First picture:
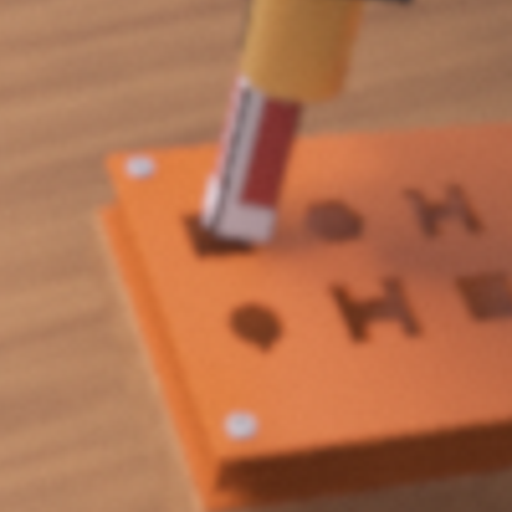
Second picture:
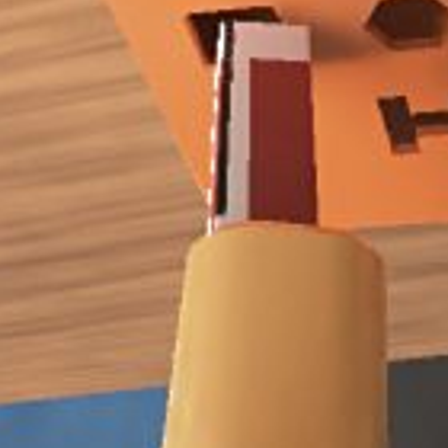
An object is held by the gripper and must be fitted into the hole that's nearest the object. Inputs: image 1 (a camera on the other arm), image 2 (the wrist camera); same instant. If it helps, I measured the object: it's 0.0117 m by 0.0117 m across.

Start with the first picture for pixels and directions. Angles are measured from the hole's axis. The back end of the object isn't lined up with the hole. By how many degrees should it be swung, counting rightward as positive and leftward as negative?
-2°
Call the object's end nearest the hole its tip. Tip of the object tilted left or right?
Left
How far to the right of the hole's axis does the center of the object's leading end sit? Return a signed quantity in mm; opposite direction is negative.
3.1
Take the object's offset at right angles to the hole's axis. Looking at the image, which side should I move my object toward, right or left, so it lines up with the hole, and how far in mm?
Left, 3.1 mm
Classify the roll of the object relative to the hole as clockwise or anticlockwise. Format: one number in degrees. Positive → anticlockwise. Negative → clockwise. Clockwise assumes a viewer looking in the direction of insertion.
-18
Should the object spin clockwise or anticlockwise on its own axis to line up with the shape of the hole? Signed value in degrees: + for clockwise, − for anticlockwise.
-18
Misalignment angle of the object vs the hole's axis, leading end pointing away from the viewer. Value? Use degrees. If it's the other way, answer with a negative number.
-11
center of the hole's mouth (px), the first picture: [218, 233]
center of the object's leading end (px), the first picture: [238, 219]
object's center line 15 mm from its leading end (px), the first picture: [255, 152]
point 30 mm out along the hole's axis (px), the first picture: [243, 113]
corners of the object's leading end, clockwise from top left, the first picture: [208, 198], [267, 208], [269, 241], [208, 230]
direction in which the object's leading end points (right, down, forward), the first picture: [-0.13, 0.76, 0.63]
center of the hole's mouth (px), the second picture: [239, 39]
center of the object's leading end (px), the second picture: [261, 56]
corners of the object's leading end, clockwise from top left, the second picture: [222, 20], [309, 26], [299, 90], [215, 85]
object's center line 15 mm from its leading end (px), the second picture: [261, 142]
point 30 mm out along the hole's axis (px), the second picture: [215, 250]
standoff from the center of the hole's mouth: 3.2 mm
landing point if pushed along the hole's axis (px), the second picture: [263, 37]
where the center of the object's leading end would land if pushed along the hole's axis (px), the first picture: [235, 231]
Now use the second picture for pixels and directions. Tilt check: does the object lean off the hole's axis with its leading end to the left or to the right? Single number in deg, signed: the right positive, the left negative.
-4
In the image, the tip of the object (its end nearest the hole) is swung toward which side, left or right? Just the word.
left
